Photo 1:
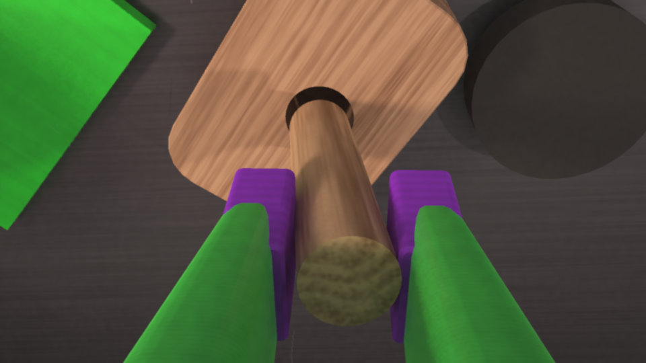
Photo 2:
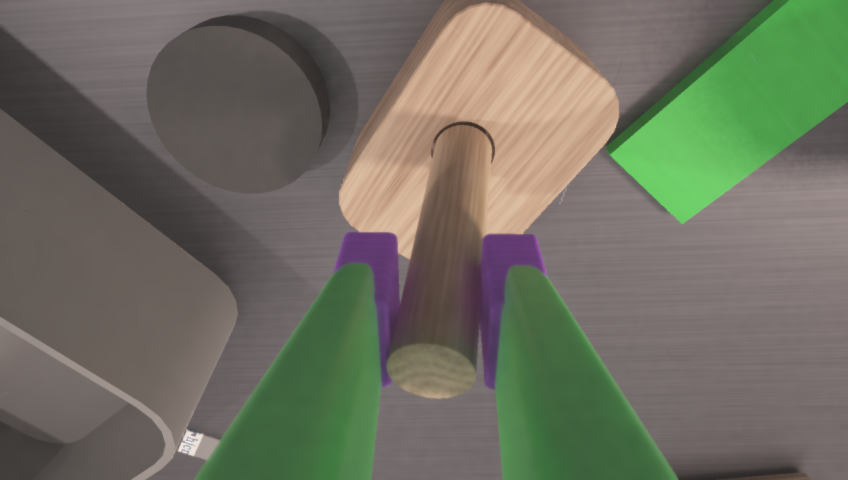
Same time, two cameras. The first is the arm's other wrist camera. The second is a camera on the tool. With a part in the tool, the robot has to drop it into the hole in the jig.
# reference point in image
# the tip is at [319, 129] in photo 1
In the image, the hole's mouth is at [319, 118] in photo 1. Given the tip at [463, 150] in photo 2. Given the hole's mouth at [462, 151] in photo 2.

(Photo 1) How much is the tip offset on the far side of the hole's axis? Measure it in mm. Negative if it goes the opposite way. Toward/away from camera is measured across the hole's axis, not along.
1.3
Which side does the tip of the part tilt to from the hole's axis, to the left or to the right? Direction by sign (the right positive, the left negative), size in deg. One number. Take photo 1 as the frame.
-5.1
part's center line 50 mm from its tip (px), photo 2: [438, 323]
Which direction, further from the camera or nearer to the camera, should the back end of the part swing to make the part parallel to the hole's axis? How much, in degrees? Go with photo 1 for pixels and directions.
further, 8.0°
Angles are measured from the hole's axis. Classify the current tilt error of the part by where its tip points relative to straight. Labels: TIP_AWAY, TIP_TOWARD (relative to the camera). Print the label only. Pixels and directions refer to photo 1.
TIP_AWAY
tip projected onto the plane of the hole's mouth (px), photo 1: [320, 124]
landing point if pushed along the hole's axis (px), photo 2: [462, 146]
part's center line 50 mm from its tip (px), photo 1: [342, 245]
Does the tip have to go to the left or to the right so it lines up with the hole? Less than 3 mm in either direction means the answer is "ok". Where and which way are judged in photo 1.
ok
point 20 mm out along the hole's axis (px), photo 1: [315, 164]
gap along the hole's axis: 2.3 mm
